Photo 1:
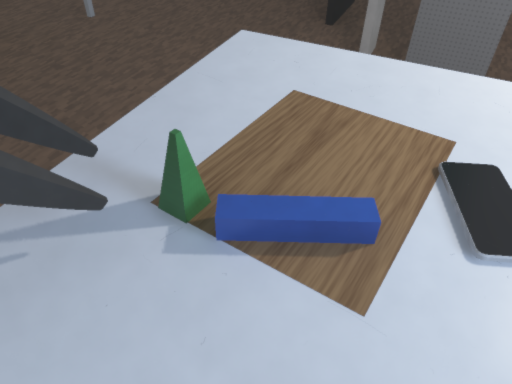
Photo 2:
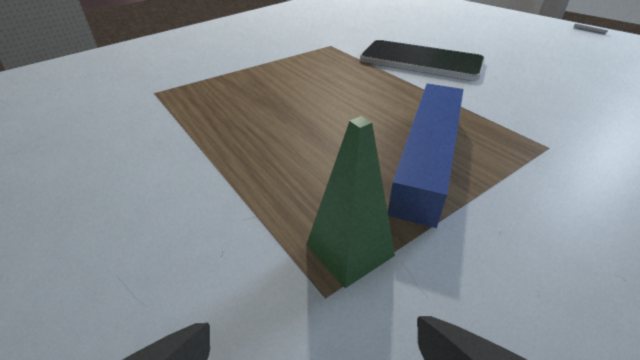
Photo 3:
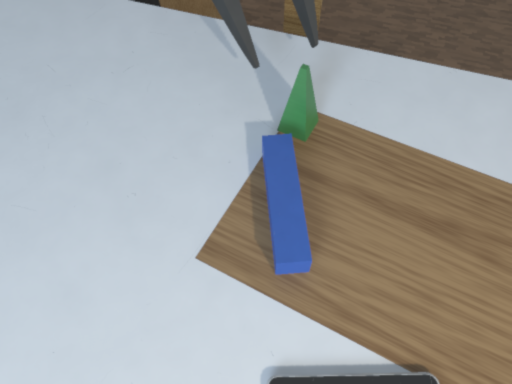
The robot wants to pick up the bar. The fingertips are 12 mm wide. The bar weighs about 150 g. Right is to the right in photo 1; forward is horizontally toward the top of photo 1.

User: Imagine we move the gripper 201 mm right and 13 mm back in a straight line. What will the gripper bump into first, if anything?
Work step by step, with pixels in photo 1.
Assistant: Path of the gripper's tip: (100, 176) to (301, 187)
Height above the table: 44 mm to 44 mm
After 115 mm, a finger hits the pyramid at (179, 158).
Answer: The pyramid
